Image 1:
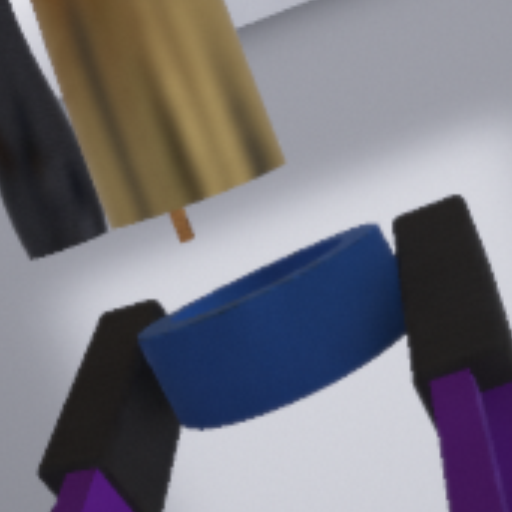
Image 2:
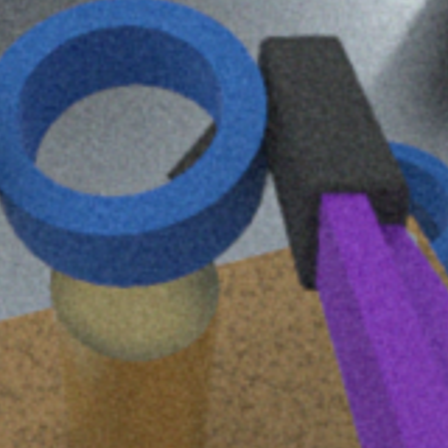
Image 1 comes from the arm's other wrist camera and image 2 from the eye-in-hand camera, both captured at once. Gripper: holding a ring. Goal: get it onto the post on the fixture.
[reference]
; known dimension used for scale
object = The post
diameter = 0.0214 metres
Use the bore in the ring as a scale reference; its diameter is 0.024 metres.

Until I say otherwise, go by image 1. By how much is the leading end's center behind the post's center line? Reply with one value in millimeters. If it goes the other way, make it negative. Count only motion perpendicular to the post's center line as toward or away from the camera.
8.2
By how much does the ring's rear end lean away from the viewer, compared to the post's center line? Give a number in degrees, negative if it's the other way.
-5
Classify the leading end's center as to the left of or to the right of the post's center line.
Right
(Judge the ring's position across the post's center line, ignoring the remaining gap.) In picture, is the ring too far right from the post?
Yes
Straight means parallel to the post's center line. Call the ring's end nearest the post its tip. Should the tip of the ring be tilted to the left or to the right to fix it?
The tip should be tilted to the right.
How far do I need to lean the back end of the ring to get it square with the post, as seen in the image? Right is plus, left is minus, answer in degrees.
-4°
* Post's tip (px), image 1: (198, 195)
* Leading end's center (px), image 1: (257, 279)
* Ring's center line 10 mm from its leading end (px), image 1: (292, 349)
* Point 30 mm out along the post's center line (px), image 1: (295, 426)
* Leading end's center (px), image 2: (129, 163)
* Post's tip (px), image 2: (133, 281)
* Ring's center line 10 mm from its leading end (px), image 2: (120, 116)
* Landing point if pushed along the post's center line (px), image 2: (131, 222)
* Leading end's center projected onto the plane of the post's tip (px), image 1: (218, 183)
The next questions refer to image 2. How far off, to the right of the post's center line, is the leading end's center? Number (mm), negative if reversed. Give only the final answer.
-0.1
